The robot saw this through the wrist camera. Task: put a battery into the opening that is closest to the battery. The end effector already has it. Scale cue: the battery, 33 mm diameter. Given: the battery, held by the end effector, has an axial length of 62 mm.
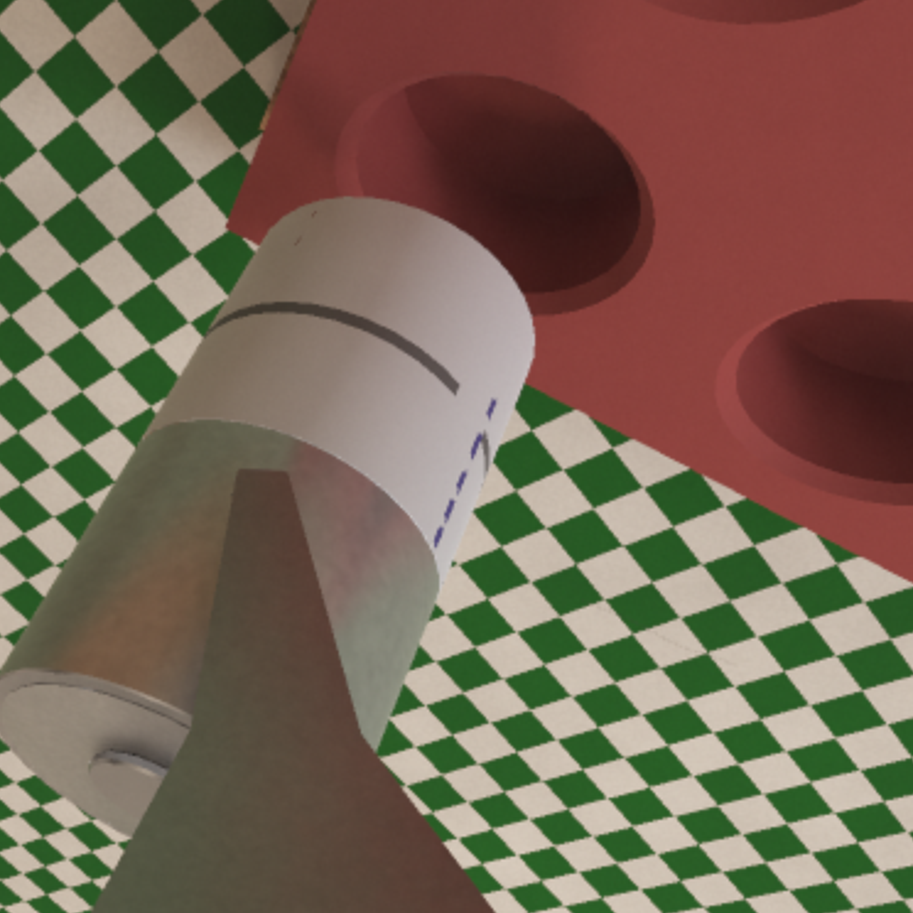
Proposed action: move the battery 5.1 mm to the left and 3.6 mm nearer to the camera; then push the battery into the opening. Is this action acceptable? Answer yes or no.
No. That move goes the wrong way. Tilt the battery's rear end 5.8 degrees further from the camera, pivoting on its tip. Move the battery 5.1 mm to the right and 3.6 mm nearer to the camera. Then slide it straight in.
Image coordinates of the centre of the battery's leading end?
(390, 314)
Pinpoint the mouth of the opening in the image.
(487, 204)
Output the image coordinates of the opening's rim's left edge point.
(353, 148)
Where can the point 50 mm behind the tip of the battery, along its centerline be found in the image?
(205, 681)
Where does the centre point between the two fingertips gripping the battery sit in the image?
(238, 578)
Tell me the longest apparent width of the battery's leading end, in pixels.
295 px
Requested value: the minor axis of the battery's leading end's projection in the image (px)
202 px
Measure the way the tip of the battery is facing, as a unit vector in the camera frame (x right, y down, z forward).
[0.40, -0.73, 0.55]
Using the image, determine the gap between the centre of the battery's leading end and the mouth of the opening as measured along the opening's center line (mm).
17.1 mm
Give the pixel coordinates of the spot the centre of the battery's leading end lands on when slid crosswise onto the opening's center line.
(441, 314)
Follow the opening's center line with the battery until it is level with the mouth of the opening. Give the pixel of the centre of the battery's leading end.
(438, 207)
